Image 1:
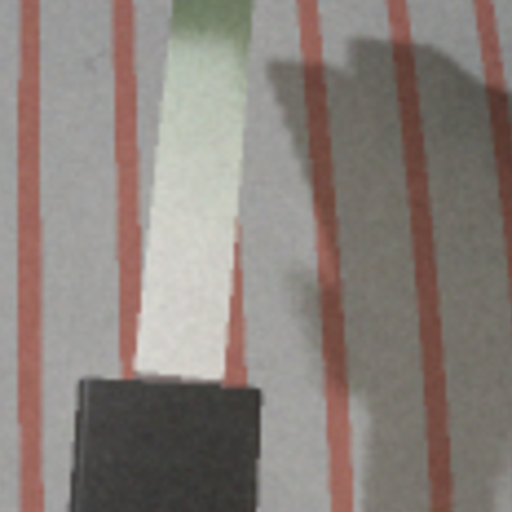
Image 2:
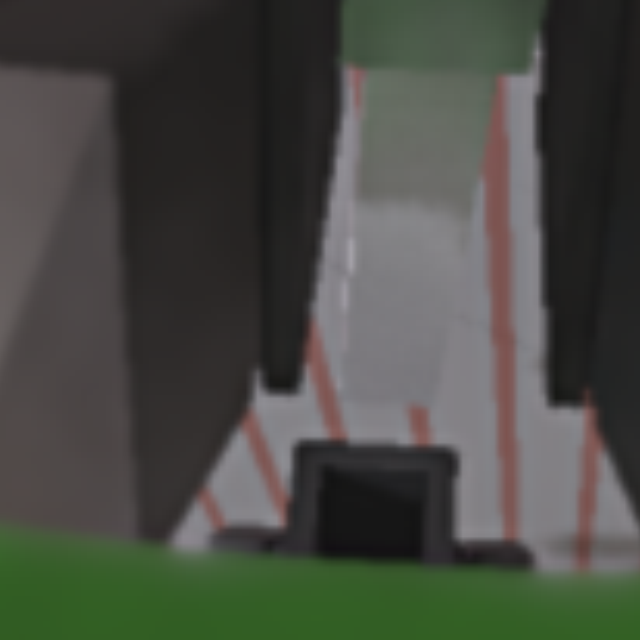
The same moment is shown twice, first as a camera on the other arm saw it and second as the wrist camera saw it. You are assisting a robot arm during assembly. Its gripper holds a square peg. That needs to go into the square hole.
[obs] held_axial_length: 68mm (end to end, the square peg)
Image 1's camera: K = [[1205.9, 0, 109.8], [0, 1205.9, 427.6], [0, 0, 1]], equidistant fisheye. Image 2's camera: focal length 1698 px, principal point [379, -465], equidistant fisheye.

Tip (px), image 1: [176, 386]
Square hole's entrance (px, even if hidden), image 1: [169, 403]
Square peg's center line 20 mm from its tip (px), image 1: [197, 167]
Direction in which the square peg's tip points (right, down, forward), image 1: [-0.11, 0.98, -0.19]
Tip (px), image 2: [388, 362]
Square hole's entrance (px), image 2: [371, 517]
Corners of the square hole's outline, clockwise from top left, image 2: [320, 464], [429, 471], [423, 570], [311, 562]
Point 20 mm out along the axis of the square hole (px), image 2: [373, 413]
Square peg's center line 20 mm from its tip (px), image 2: [404, 239]
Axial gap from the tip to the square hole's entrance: 4.2 mm
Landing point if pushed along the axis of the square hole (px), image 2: [387, 385]
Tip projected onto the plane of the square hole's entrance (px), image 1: [173, 435]
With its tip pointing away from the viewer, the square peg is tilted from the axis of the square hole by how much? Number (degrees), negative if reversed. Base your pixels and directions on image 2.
1
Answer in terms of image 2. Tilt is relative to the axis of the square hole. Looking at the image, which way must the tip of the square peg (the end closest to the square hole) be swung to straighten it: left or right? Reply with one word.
right
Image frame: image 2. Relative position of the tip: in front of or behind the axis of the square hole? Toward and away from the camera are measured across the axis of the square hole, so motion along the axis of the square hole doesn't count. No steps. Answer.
Behind
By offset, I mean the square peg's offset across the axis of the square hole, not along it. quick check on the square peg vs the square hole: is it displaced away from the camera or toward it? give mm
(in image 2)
away from the camera, 11.5 mm
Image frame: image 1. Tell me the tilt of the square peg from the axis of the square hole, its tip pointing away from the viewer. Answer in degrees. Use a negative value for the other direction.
1
